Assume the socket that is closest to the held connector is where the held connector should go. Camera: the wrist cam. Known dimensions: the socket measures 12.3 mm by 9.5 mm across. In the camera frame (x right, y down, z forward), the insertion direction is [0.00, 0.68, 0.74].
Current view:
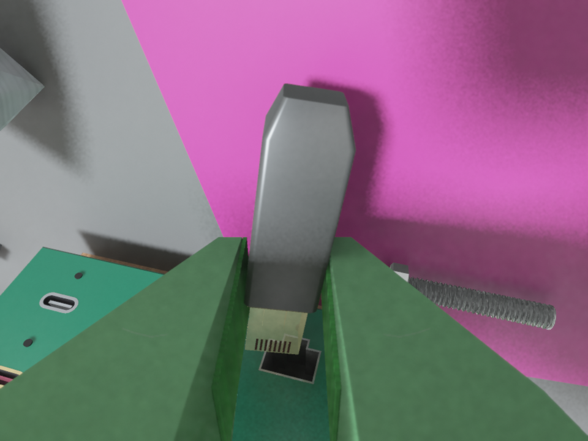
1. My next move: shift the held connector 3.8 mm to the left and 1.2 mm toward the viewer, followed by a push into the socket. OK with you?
Not yet. That move goes the wrong way. Swing the held connector's tail end 10° to the left and 14° toward the viewer, pivoting on its leading end. Turn it 14° clockwise, as seen from its tail end. Move the held connector 3.8 mm to the right and 1.2 mm toward the viewer. Then slide it straight in.
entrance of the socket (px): (290,360)
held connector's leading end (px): (272,340)
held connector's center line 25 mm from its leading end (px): (287,251)
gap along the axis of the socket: 8.5 mm
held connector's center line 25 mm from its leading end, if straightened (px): (264,276)
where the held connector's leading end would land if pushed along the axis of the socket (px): (274,357)
